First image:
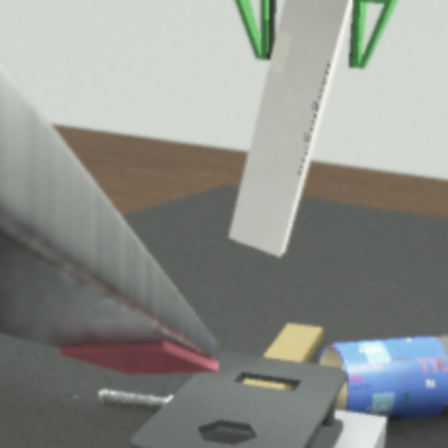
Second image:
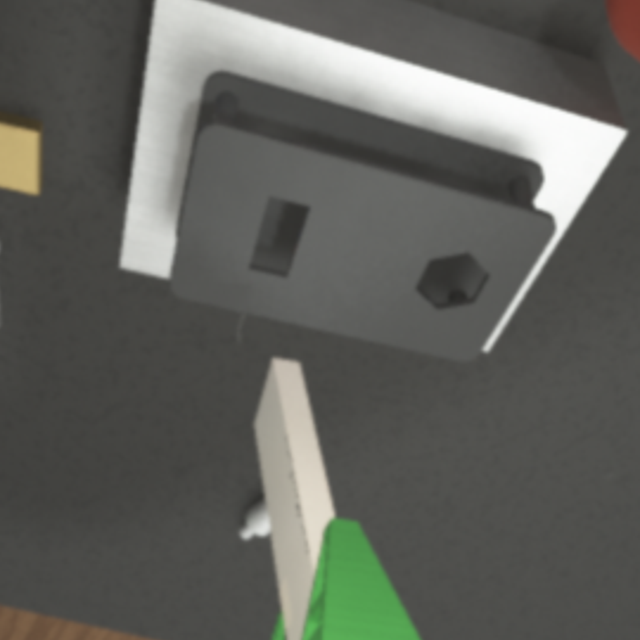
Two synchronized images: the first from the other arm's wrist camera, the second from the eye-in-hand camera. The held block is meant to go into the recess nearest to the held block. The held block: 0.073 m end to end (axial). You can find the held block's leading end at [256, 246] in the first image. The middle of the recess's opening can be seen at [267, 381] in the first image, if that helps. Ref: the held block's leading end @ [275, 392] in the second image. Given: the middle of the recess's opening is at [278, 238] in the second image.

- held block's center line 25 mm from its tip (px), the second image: [290, 471]
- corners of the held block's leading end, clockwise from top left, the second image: [275, 359], [294, 363], [276, 422], [258, 419]
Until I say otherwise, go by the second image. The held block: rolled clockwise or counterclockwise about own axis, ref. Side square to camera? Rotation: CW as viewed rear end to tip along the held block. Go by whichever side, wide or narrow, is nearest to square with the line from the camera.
clockwise
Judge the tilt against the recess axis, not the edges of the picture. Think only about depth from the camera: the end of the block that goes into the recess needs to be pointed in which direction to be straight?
Toward the camera
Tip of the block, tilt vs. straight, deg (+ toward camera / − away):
-13°
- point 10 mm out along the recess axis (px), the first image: [269, 350]
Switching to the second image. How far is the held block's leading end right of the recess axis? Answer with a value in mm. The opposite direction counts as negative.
0.7
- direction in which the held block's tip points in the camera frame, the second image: [-0.13, -0.70, 0.71]
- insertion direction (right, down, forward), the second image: [0.01, -0.84, 0.55]
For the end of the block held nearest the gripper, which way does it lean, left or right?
right
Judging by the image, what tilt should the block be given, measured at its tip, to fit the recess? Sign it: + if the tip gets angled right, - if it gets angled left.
7°
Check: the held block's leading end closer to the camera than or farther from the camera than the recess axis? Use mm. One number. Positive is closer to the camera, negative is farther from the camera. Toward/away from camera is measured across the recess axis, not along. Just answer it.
-4.8
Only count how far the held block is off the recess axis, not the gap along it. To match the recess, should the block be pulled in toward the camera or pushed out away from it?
Pulled in
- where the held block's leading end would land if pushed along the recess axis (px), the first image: [252, 381]
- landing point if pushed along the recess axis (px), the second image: [280, 256]
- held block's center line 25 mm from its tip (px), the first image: [277, 161]
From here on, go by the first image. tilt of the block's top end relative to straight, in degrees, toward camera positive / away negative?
+8°
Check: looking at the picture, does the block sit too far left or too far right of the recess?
Too far left
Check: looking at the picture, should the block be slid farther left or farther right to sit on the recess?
Farther right
